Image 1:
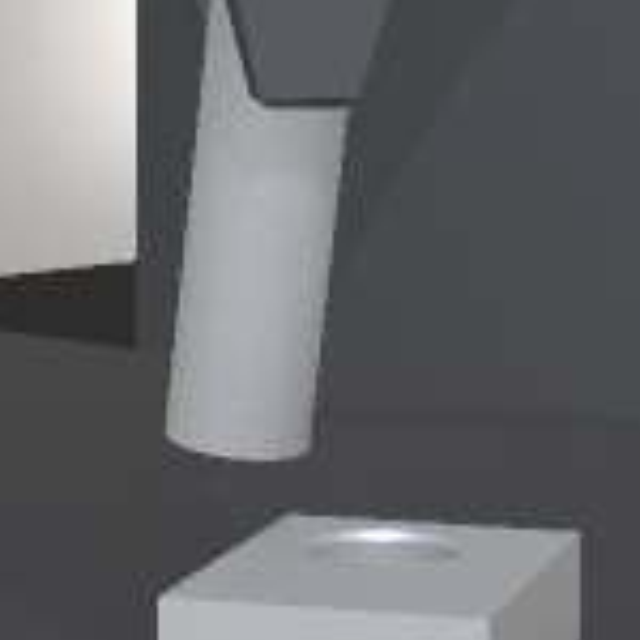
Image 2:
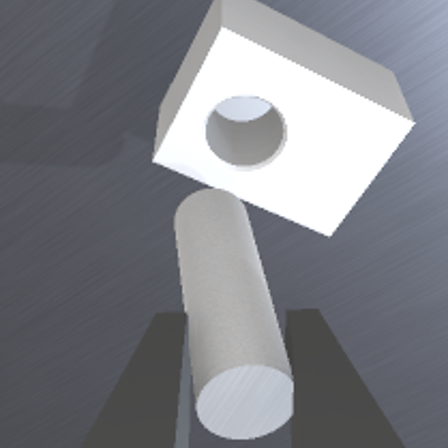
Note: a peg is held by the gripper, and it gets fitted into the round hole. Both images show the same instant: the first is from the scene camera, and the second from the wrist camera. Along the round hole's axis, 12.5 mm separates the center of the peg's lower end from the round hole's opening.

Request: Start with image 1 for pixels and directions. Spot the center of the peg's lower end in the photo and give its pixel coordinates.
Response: [236, 439]
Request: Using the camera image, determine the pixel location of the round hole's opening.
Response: [382, 547]
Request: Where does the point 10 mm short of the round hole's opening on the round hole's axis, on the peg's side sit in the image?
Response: [383, 467]
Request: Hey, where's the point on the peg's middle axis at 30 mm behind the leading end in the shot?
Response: [263, 203]
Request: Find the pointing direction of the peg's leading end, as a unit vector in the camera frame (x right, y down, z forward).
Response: [-0.11, 0.97, 0.22]
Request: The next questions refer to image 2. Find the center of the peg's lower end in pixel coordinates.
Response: [211, 220]
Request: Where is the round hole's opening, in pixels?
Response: [244, 134]
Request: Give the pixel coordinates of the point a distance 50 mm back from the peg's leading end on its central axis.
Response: [237, 355]
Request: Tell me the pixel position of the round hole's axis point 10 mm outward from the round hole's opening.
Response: [245, 155]
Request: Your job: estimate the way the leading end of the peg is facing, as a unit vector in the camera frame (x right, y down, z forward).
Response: [-0.12, -0.56, 0.82]
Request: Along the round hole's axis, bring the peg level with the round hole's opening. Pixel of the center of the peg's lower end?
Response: [211, 192]
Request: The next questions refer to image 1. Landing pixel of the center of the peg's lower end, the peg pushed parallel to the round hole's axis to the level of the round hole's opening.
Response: [236, 538]
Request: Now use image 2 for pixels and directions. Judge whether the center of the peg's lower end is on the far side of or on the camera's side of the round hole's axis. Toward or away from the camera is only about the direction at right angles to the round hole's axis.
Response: far side
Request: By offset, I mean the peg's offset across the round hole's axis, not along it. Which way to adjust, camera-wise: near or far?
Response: Near.
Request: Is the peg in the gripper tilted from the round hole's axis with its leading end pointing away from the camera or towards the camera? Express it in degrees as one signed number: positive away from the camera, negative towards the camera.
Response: +5
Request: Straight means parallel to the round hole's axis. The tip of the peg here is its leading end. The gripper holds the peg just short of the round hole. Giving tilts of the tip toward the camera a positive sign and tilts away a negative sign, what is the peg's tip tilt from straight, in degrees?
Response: -5°
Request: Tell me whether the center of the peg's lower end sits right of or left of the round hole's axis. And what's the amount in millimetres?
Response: left, 8.5 mm
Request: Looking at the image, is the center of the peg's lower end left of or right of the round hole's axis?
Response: left
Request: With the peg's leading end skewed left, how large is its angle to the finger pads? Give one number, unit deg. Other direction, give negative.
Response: +7
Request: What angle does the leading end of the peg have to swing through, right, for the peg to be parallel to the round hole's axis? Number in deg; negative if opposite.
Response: +7
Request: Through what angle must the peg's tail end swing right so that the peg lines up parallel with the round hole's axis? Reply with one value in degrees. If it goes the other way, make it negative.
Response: -7
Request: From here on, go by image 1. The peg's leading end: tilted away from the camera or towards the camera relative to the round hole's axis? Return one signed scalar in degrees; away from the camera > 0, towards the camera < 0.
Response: +5
